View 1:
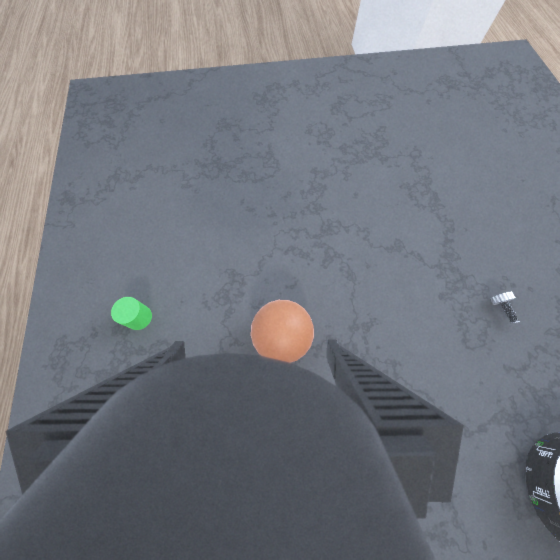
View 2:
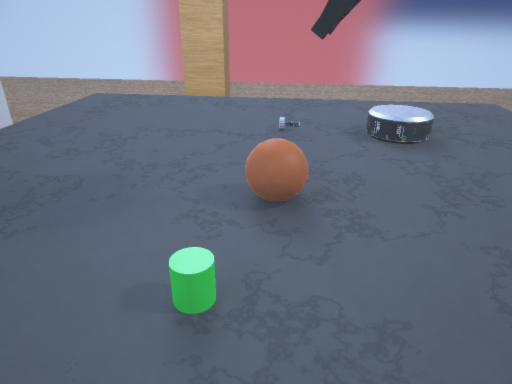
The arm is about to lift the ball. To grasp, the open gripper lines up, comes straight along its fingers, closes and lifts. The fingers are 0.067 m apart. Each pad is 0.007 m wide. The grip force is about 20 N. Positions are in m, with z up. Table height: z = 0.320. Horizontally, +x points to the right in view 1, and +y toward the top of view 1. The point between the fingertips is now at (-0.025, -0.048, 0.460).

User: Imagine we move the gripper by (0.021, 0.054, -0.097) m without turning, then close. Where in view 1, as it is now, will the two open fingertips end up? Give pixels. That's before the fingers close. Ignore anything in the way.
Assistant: (251, 301) and (328, 301)

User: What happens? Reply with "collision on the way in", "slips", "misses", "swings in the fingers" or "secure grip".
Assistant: slips
